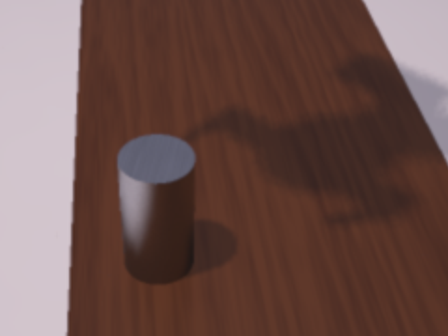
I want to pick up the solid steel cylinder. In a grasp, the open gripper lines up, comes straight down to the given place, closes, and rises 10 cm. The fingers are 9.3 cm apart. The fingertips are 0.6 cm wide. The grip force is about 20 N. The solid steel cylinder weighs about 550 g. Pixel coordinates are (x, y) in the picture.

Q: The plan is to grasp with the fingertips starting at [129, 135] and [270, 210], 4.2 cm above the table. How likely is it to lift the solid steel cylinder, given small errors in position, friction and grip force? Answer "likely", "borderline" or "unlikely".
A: unlikely
